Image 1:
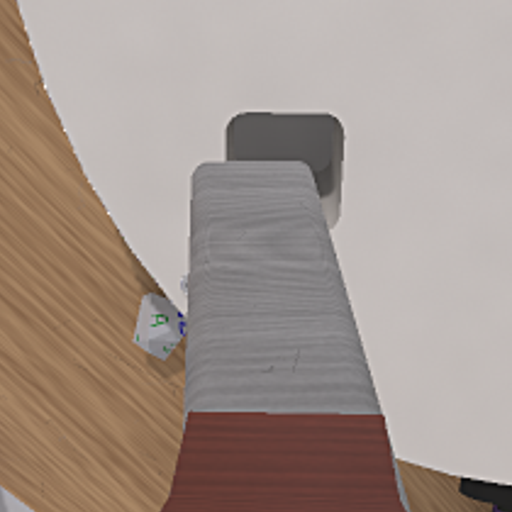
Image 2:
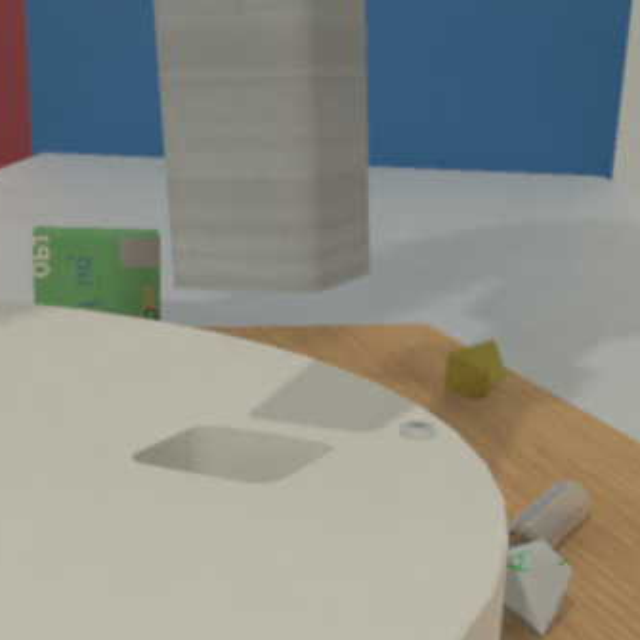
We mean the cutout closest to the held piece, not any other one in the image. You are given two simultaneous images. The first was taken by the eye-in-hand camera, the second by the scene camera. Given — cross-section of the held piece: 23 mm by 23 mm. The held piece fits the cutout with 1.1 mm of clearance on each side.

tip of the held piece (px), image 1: (252, 223)
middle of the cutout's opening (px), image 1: (284, 175)
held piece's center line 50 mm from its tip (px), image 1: (266, 343)
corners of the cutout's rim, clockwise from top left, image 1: (224, 112), (345, 113), (338, 233), (227, 233)
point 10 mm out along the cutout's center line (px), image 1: (284, 192)
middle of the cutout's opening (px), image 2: (234, 452)
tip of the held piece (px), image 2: (274, 279)
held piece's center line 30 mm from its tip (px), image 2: (264, 57)
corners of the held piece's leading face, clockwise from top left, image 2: (164, 288), (240, 265), (377, 270), (312, 295)
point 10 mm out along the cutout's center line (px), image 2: (235, 388)
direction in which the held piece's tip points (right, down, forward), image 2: [0.03, 0.93, 0.36]
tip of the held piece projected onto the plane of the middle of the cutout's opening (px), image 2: (269, 458)
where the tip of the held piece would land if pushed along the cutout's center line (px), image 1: (255, 175)

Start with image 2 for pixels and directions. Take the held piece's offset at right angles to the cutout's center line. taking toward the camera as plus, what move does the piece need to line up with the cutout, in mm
-3 mm

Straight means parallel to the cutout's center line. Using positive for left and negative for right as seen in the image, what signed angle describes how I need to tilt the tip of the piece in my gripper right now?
4°

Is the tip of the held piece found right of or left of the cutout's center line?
right

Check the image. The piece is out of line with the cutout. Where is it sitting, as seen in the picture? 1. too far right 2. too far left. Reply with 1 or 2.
1
